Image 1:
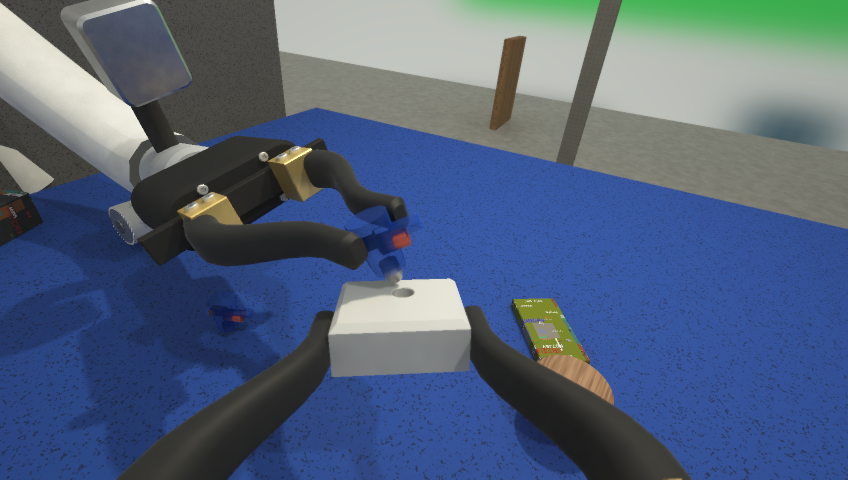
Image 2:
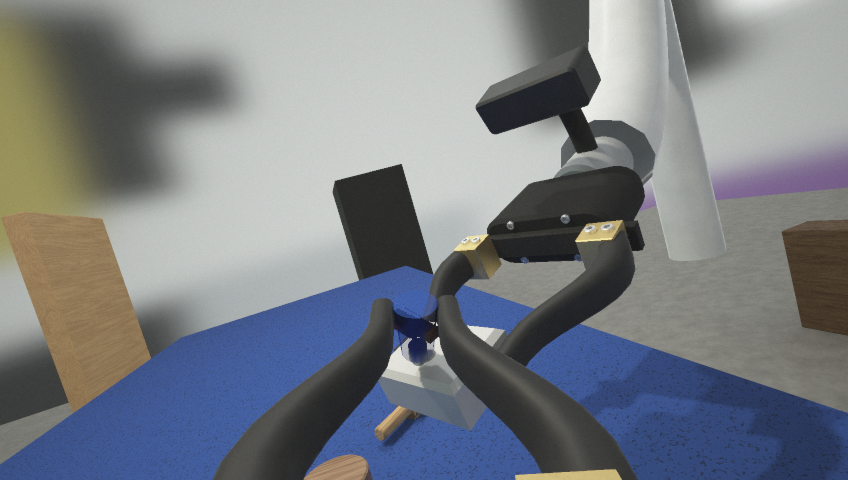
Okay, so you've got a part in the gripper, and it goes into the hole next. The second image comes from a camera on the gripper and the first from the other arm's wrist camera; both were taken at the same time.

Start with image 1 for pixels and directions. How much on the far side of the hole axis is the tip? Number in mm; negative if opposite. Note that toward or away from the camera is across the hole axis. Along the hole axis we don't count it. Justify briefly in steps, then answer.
Image 1: tip at (396,279), hole at (402,292)
Image 2: tip at (418,361), hole at (426,355)
Let g be the gap along the axis, d the offset away from image 1's camera, and s the offset to the right in image 1
s ≈ -2.2 mm
In image 1 it looks 4.8 mm out along the axis: 0.9 g + 0.44 d = 4.8
In image 2 it looks -3.5 mm across the axis (right is positive): -0.83 d - 0.56 s = -3.5
Solving: g = 2.5 mm, d = 5.7 mm
Answer: +5.7
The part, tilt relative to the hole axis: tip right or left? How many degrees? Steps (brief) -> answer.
Tip at (396,279)
20 mm back along its center line: (373,234)
If it were straight, that would be at (395,228)
The difference has a component of 21.4 px left
At about 2.82 px/mm, that's 21.4 / 2.82 = 7.6 mm
Its tail end leans asin(7.6 / 20) = 22° that way, so its tip points right
Answer: right, 22°
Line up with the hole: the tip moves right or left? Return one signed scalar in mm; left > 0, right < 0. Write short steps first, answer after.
Tip at (396,279), hole at (402,292)
Gap along the axis ≈ 2.5 mm
Pushed straight in, it lands at (396,285)
Its miss has a component of 6.0 px left
Scale that way ≈ 2.71 px/mm
Offset = 6.0 / 2.71 = 2.2 mm
Answer: -2.2
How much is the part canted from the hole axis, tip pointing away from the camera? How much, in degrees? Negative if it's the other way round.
+6
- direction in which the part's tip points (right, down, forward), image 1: [0.37, 0.83, 0.41]
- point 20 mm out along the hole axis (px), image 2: (405,314)
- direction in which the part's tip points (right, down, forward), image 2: [0.04, 0.88, 0.47]
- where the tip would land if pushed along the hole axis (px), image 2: (421,366)
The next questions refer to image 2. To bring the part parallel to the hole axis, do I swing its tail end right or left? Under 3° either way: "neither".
left
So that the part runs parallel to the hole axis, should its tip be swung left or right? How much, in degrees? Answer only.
right, 17°
